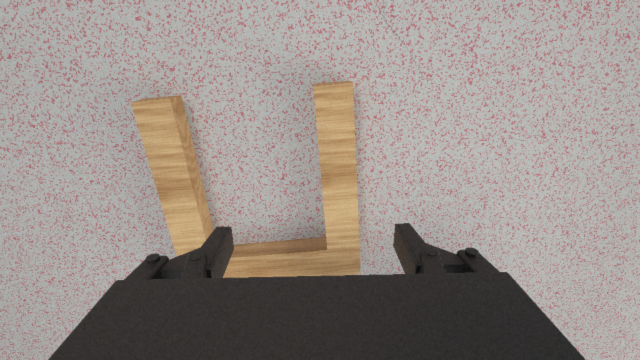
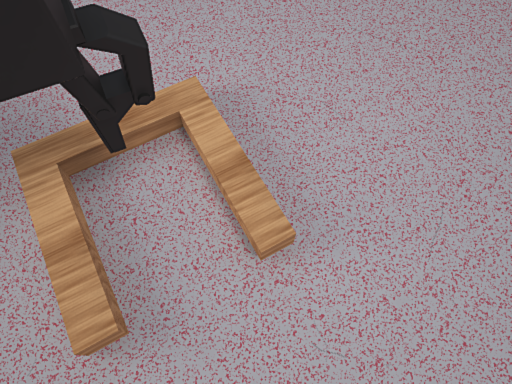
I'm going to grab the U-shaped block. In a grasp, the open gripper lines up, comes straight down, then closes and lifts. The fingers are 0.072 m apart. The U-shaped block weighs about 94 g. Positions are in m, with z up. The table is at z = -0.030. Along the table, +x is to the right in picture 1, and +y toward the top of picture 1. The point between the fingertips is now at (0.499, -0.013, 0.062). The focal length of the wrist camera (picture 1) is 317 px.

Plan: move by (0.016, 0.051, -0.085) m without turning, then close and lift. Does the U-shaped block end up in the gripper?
Yes.
